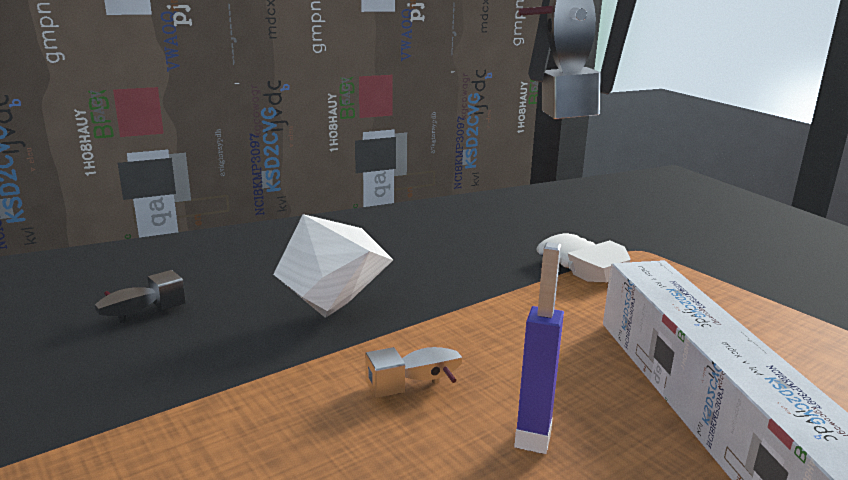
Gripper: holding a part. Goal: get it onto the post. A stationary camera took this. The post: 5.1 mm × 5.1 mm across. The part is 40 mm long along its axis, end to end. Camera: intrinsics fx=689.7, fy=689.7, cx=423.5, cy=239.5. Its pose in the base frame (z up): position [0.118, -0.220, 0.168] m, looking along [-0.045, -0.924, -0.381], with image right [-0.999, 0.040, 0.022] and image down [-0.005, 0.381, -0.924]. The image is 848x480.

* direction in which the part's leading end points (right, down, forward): [0.07, 0.93, 0.36]

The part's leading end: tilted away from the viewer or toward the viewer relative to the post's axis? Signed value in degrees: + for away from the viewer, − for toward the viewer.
0

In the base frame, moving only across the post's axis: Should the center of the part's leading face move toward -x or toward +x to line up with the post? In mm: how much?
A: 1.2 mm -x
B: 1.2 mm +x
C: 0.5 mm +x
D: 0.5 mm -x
B
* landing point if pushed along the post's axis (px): [556, 245]

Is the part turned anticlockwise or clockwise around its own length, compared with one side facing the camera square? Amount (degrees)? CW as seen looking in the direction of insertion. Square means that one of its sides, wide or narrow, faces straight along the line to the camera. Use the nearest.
17° anticlockwise

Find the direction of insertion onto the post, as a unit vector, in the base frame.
[0.00, 0.00, -1.00]

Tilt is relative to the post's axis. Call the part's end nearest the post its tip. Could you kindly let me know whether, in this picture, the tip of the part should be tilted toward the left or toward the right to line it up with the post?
The tip should be tilted toward the left.

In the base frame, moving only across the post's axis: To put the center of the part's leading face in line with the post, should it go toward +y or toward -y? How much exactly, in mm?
0.5 mm -y
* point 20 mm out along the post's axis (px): [558, 187]
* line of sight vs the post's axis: 68°
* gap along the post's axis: 44.2 mm
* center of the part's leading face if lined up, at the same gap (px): [565, 112]

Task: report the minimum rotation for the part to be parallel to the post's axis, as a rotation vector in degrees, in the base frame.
[-1, -5, 0]

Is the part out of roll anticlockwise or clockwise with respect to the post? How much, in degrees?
23° anticlockwise

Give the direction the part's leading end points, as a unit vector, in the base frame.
[-0.09, 0.03, -1.00]

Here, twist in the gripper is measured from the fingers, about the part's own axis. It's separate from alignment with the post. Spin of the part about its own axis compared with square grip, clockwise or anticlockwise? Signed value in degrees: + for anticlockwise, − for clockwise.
23
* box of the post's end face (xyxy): [545, 242, 559, 248]
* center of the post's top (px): [552, 245]
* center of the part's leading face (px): [570, 112]
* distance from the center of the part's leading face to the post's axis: 1.3 mm
